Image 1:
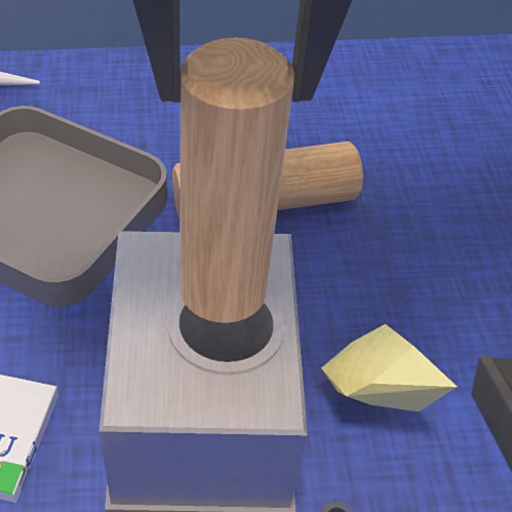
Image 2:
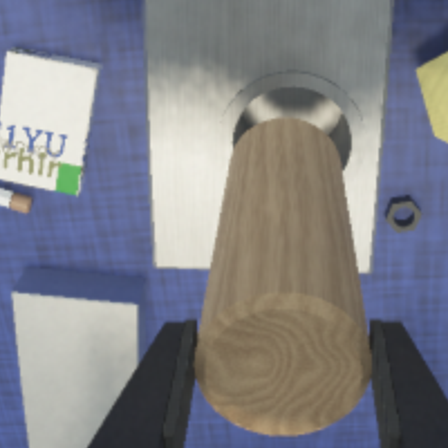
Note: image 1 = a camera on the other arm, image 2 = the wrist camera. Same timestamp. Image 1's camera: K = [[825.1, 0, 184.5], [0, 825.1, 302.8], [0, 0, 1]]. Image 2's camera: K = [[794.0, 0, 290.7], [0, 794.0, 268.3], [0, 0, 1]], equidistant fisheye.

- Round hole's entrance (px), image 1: (226, 322)
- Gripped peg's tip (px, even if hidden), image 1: (223, 291)
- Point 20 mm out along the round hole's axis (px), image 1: (228, 289)
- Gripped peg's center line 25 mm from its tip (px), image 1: (226, 244)
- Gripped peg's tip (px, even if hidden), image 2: (285, 168)
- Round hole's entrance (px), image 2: (292, 144)
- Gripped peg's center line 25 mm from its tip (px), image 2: (284, 205)
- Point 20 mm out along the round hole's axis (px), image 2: (292, 168)
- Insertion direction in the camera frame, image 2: [0.00, -0.48, 0.88]
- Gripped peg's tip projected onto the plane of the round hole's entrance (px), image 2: (285, 144)
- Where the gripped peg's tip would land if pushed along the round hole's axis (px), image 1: (221, 323)
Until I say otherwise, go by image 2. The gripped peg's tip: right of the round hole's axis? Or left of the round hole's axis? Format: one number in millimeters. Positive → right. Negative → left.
-1.9
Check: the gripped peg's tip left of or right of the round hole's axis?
Left
